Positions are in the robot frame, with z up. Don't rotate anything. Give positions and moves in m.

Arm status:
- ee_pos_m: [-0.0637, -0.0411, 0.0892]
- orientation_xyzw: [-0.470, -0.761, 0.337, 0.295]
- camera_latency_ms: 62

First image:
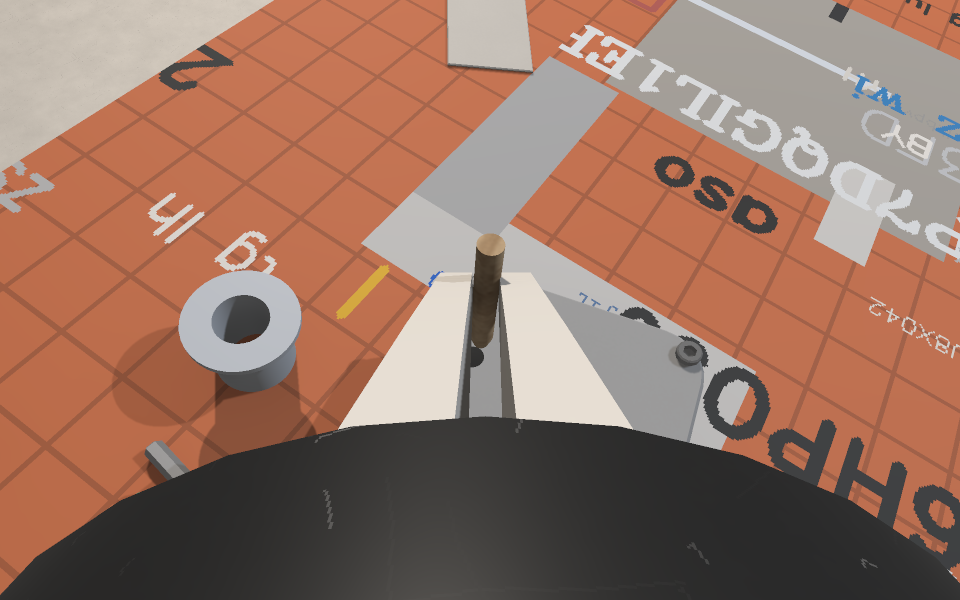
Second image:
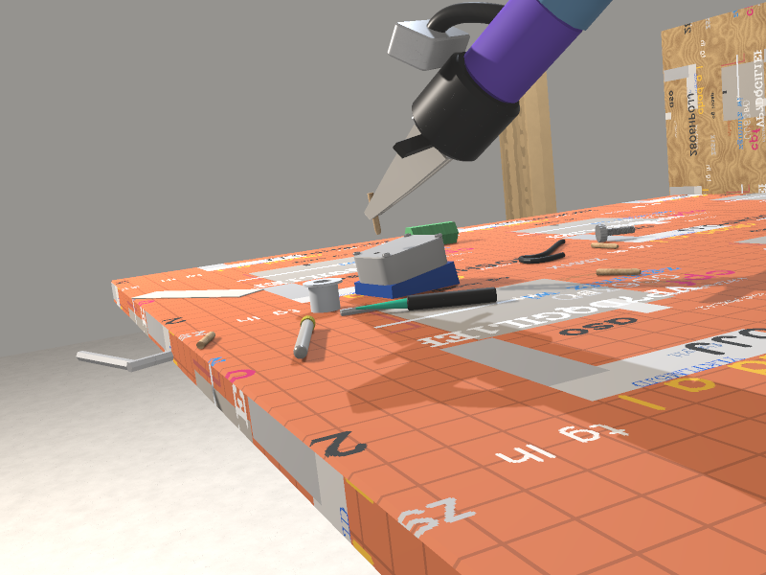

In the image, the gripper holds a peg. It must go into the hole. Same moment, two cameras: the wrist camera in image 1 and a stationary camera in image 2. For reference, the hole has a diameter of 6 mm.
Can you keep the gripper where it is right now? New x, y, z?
[-0.0637, -0.0411, 0.0892]
